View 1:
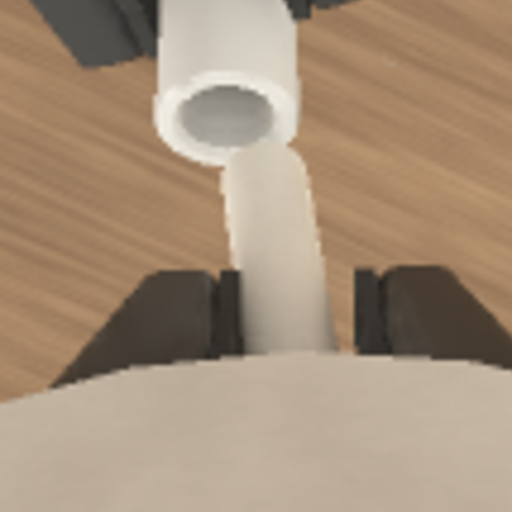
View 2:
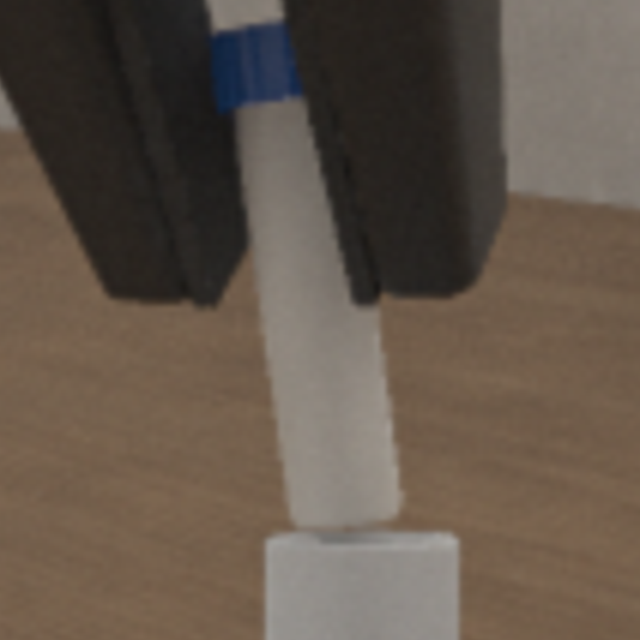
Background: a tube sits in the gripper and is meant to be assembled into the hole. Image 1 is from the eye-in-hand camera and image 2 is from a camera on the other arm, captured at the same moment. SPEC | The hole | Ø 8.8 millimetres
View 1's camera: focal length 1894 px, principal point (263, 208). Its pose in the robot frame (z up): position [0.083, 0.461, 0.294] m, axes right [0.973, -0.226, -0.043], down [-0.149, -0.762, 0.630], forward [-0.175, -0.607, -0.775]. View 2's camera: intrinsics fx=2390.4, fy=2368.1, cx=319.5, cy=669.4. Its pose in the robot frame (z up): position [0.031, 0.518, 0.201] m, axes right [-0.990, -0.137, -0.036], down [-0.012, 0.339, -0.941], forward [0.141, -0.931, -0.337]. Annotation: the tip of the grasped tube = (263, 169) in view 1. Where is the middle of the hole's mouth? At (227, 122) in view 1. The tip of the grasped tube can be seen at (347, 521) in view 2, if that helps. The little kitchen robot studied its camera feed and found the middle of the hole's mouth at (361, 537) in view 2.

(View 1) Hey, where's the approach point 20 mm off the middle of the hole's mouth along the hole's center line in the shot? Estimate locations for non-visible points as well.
(225, 296)
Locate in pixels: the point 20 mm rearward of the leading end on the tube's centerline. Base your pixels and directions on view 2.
(308, 241)
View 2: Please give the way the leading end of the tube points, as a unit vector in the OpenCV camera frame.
[0.14, 0.97, 0.18]
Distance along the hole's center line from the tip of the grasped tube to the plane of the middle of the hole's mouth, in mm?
0.7 mm
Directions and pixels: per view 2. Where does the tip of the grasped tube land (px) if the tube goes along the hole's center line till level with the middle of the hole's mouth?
(347, 530)
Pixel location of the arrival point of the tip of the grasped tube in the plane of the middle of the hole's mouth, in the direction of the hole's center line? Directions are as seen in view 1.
(263, 164)
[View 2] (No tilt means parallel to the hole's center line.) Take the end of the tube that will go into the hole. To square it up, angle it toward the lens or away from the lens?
Toward the lens
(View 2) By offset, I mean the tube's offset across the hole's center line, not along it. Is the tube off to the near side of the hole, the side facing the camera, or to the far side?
far
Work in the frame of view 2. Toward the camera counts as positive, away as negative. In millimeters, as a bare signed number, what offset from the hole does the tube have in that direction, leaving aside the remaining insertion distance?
-6.7
